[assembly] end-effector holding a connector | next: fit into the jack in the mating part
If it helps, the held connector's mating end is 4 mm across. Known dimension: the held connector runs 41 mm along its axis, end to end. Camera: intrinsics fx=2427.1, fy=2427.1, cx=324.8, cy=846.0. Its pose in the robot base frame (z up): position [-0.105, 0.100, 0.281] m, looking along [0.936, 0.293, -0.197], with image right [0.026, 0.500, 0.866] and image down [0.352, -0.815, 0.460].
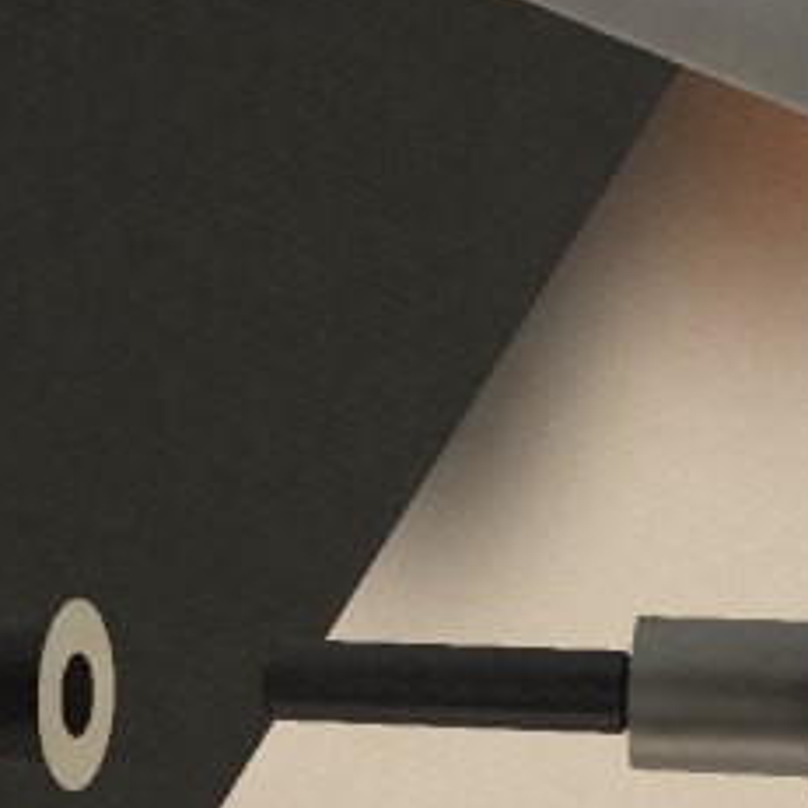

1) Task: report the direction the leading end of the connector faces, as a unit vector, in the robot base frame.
[0.16, -0.38, -0.91]

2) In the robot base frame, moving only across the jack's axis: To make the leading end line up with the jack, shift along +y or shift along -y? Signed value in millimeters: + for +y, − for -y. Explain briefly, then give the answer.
Move toward the bottom of the picture ≈ 1.1 mm, along [0.41, -0.81, 0.41]
Move to the far side ≈ 0.6 mm, along [0.88, 0.47, 0.04]
y: 1.1 × -0.81 + 0.6 × 0.47 = -0.6 mm
Final answer: -0.6

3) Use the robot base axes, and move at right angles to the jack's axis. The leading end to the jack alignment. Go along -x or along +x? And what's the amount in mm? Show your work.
Move toward the bottom of the picture ≈ 1.1 mm, along [0.41, -0.81, 0.41]
Move to the far side ≈ 0.6 mm, along [0.88, 0.47, 0.04]
x: 1.1 × 0.41 + 0.6 × 0.88 = 1.0 mm
Final answer: +x, 1.0 mm

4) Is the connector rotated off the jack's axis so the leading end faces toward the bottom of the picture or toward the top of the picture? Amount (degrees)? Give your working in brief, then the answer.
Leading end at (268, 679)
20 mm back along its center line: (678, 694)
If it were straight, that would be at (674, 694)
The difference has a component of 0.2 px toward the bottom of the picture
At about 21.35 px/mm, that's 0.2 / 21.35 = 0.0 mm
Its back end leans asin(0.0 / 20) = 0° that way
Final answer: 0 deg

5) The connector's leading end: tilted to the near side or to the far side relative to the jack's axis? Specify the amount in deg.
Near side, 4 deg

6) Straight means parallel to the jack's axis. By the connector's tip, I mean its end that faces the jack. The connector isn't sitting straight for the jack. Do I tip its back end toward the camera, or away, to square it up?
Toward

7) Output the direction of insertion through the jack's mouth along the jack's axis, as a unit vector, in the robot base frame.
[0.23, -0.35, -0.91]
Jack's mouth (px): (76, 695)
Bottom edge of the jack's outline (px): (75, 738)
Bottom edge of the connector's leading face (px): (267, 707)
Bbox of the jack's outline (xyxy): [59, 652, 93, 737]
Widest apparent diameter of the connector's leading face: 57 px
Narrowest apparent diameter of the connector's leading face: 14 px
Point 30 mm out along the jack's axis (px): (667, 718)
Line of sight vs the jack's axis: 67 deg
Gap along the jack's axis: 10.4 mm
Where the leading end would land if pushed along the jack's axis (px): (72, 672)
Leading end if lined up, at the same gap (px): (271, 702)
